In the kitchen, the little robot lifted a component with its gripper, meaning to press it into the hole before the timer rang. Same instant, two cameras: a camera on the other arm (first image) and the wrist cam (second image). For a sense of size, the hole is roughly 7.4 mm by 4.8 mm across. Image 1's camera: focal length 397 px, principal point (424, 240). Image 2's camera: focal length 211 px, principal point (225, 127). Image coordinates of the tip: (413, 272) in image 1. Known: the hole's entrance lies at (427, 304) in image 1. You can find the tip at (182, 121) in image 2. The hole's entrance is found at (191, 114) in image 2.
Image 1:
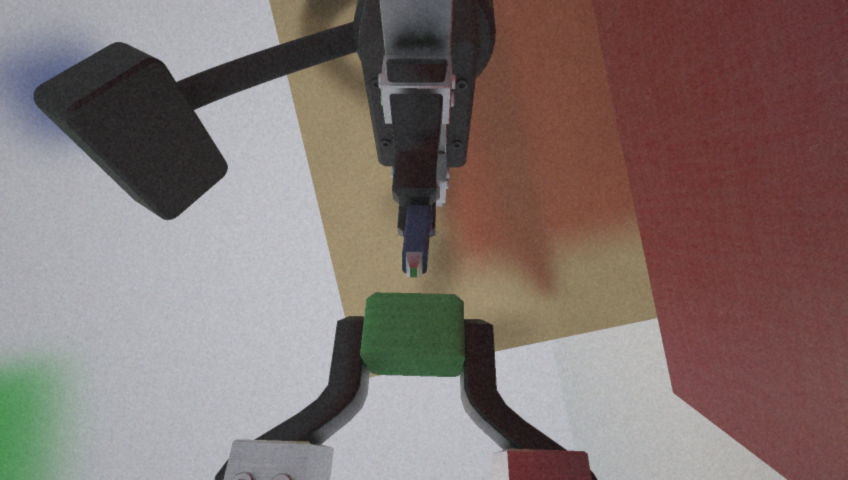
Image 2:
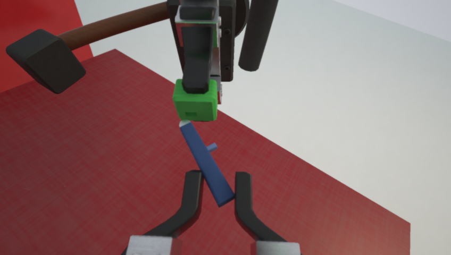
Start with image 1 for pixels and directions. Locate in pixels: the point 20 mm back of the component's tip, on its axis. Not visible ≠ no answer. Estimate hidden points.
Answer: (417, 238)
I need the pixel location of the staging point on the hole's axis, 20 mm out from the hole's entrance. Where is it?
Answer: (429, 241)
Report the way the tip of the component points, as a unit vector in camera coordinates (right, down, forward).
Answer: [-0.03, 0.48, -0.88]
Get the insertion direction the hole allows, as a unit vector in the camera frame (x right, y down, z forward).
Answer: [-0.03, 0.87, -0.50]
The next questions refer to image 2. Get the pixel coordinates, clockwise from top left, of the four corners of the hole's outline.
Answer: (185, 112), (196, 112), (197, 116), (186, 116)
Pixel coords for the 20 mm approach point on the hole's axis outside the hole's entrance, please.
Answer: (187, 142)
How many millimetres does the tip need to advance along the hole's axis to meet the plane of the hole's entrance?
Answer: 7.8 mm
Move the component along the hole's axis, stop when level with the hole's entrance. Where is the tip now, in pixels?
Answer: (184, 110)
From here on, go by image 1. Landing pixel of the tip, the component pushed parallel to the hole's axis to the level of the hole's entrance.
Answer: (412, 298)
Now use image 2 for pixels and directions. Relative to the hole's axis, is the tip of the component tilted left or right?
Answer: Left
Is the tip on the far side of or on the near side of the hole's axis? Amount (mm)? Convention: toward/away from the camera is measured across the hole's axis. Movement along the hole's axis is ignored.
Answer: 3.0 mm to the near side
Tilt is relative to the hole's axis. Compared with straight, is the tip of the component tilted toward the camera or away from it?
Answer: The tip is tilted 8.1° away from the camera.
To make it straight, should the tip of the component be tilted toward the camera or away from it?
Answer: The tip should be tilted 8.1° toward the camera.
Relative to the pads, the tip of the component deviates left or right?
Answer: Left
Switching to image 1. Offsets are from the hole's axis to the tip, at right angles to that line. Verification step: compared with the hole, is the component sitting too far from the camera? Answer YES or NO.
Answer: NO
